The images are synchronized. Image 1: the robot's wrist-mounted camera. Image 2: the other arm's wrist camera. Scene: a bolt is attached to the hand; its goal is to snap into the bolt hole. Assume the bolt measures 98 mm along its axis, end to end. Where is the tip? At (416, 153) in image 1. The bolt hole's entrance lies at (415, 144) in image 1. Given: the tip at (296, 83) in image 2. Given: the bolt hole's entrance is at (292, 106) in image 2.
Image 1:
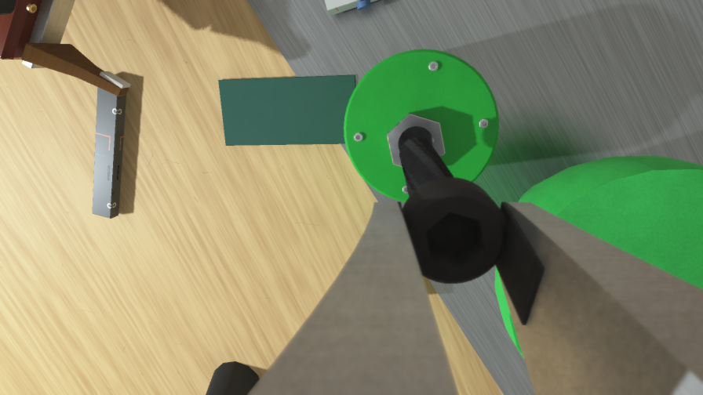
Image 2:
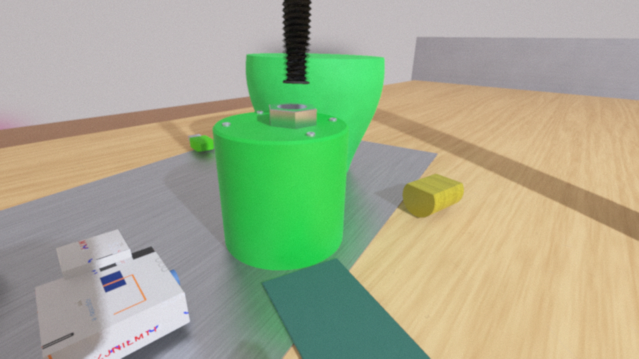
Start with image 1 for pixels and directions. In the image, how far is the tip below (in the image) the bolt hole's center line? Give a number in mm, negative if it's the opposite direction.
2.5
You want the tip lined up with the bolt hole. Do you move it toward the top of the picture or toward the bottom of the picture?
Up
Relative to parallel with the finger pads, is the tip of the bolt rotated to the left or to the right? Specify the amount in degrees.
3 deg right
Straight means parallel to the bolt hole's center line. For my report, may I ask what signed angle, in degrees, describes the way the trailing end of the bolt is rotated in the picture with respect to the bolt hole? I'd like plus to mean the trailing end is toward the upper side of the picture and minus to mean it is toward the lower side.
-3°
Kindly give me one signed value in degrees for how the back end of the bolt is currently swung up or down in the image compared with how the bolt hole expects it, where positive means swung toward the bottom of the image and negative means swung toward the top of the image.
+3°
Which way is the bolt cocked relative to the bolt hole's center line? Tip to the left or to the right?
Left
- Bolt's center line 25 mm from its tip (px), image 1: (422, 166)
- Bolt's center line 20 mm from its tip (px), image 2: (296, 45)
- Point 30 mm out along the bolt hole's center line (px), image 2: (291, 50)
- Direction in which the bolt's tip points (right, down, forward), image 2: [-0.03, 0.95, 0.32]
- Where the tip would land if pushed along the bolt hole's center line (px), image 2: (296, 106)
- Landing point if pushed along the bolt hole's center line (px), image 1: (415, 149)
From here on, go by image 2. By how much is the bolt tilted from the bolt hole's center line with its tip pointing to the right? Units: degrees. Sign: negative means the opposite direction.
-1
